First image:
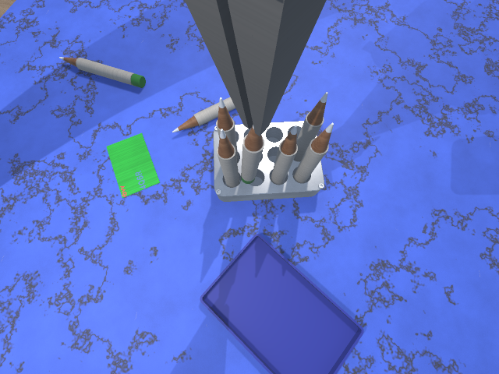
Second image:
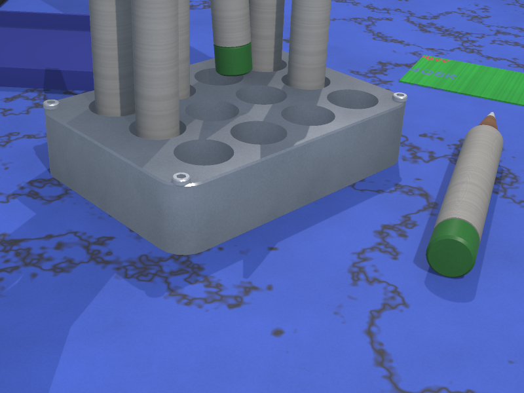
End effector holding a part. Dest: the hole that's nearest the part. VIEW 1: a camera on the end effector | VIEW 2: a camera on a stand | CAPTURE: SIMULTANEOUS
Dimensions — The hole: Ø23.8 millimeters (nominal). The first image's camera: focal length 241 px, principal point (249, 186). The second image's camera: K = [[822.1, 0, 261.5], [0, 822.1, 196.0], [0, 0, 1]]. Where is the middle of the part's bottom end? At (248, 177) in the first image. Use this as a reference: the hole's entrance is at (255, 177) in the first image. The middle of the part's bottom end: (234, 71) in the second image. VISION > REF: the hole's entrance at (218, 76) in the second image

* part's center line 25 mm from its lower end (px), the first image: (248, 171)
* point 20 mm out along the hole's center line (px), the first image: (255, 171)
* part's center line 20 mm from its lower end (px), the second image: (231, 31)
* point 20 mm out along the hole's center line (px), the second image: (219, 36)
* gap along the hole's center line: 1 mm
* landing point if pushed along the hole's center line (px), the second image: (234, 72)
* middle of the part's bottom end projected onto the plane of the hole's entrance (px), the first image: (248, 177)

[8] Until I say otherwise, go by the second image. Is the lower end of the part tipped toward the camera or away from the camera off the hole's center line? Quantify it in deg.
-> 2° toward

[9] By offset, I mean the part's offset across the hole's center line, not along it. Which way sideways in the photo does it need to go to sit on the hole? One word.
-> left

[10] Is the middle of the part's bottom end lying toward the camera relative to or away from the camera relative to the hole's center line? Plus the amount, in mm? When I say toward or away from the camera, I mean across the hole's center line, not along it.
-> 6 mm away

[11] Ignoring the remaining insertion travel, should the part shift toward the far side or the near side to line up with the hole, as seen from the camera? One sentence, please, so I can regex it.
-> It should shift toward the near side.

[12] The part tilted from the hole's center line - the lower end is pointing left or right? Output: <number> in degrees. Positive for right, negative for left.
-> 5
